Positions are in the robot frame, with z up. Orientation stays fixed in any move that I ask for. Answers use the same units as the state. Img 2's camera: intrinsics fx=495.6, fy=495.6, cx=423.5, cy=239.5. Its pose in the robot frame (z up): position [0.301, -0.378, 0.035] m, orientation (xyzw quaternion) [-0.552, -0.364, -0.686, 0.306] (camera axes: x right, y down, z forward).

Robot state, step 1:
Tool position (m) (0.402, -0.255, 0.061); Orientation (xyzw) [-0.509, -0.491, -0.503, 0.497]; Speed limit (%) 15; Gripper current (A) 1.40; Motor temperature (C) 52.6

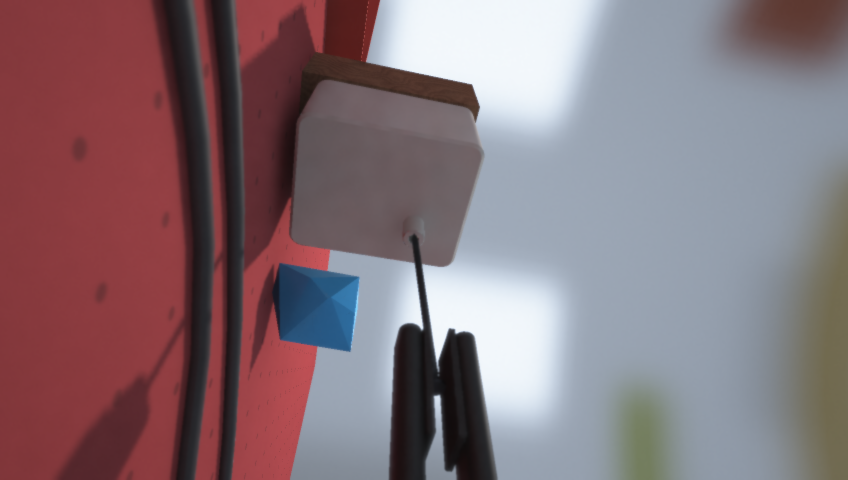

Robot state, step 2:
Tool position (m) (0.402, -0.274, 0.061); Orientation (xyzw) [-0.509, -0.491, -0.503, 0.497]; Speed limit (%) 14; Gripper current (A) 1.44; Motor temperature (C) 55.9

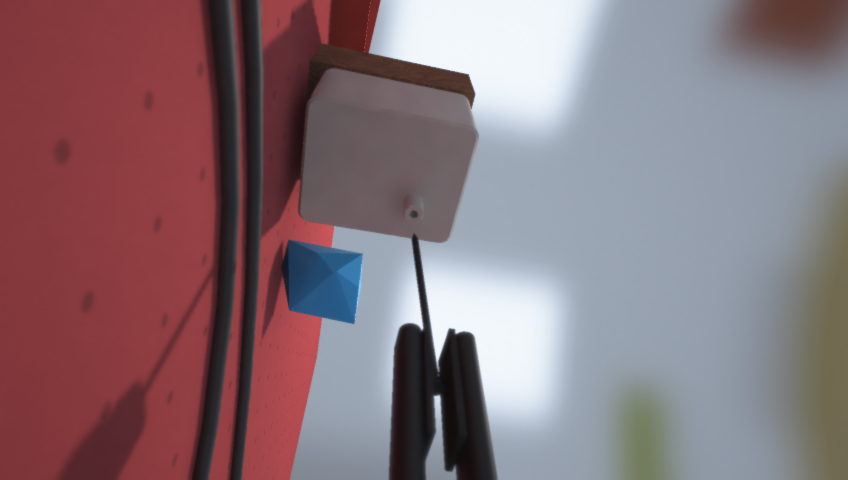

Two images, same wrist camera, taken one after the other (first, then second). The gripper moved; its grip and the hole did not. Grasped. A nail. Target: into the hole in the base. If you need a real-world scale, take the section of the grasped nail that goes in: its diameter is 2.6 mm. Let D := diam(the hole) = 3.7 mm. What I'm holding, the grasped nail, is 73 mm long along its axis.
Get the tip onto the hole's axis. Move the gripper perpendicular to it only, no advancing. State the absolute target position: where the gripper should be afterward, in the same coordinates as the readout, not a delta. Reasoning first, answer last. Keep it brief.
Now at (0.402, -0.274, 0.061)
Move by (0.003, 0.000, 0.000)
x: 0.402 + 0.003 = 0.405
y: -0.274 + 0.000 = -0.274
z: 0.061 + 0.000 = 0.061
So: (0.405, -0.274, 0.061)
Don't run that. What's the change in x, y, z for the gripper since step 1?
(0.000, -0.019, 0.000)
